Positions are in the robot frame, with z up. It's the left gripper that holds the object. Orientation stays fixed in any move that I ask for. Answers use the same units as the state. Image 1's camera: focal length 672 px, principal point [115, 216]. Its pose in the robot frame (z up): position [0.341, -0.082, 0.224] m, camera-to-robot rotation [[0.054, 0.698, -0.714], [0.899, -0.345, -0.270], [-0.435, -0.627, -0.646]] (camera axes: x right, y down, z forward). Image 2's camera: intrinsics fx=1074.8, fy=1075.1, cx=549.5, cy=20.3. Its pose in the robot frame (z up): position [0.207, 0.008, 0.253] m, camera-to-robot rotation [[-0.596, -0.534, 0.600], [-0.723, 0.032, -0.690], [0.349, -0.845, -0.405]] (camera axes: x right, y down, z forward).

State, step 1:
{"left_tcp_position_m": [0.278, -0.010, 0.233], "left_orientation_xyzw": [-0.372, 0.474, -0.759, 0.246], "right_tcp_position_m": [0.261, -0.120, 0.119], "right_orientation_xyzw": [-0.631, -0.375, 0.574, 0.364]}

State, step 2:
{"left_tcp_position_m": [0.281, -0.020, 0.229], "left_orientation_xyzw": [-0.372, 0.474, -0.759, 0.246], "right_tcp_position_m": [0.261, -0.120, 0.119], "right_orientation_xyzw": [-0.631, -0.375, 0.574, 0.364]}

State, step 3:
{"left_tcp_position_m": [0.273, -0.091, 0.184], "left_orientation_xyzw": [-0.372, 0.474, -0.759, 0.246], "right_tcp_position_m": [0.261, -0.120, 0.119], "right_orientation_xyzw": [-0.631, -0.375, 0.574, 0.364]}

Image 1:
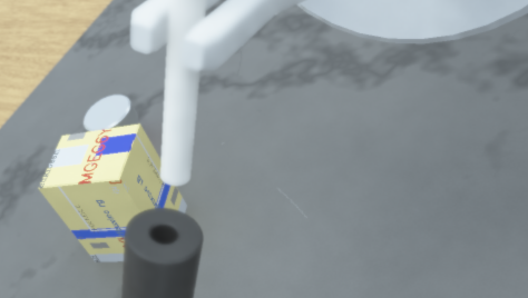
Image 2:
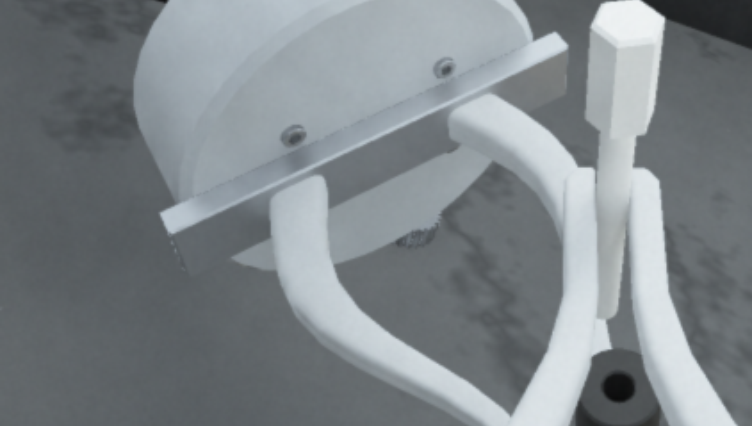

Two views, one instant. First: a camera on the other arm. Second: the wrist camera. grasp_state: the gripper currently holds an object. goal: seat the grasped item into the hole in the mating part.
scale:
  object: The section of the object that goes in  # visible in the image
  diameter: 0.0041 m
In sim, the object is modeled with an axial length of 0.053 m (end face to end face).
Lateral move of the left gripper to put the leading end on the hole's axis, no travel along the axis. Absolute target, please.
[0.269, -0.091, 0.184]

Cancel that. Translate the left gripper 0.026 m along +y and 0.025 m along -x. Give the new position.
[0.248, -0.065, 0.184]
